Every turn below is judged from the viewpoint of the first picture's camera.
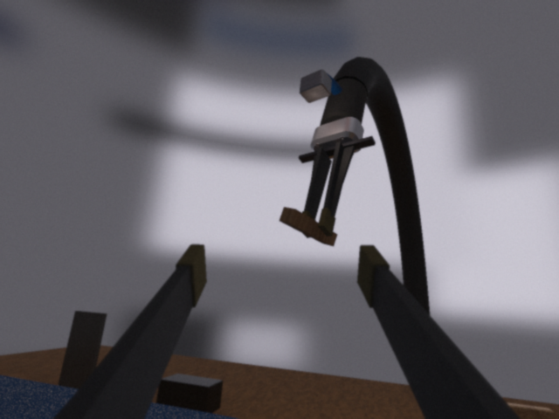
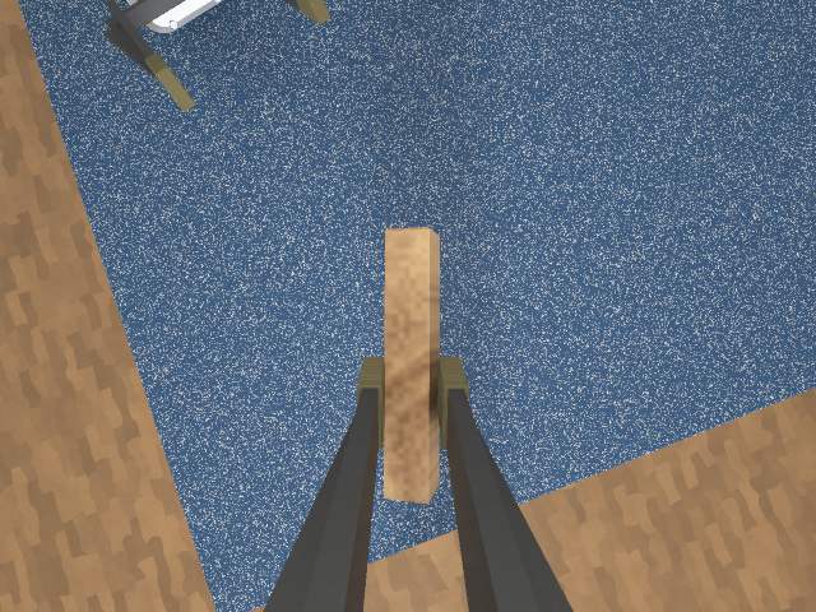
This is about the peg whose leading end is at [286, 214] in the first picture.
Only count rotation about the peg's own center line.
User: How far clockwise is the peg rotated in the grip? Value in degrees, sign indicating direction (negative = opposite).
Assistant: +16
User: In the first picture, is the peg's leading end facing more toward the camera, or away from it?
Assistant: Toward
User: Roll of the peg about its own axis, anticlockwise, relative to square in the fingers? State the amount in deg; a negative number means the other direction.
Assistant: -16
